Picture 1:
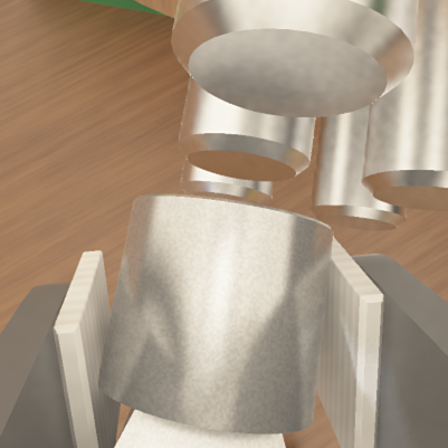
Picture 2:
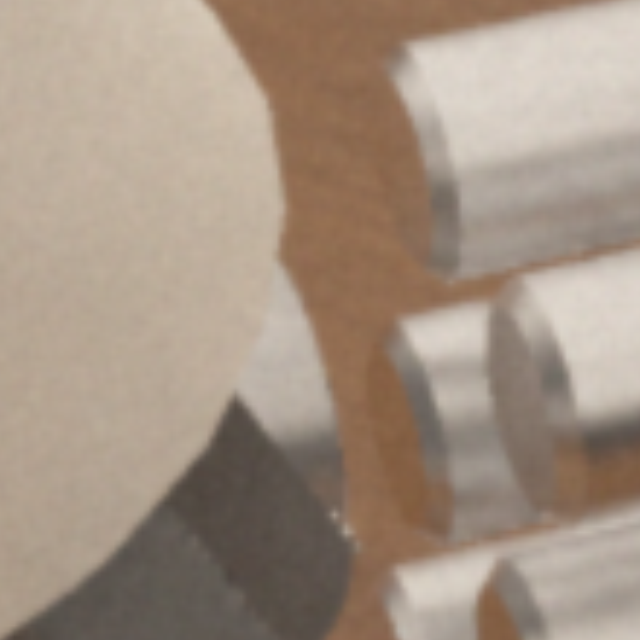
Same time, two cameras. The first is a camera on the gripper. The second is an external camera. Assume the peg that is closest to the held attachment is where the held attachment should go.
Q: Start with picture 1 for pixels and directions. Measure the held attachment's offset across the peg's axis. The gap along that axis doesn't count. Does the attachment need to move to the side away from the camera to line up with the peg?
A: Yes
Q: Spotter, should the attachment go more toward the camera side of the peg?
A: No
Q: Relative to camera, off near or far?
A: Near
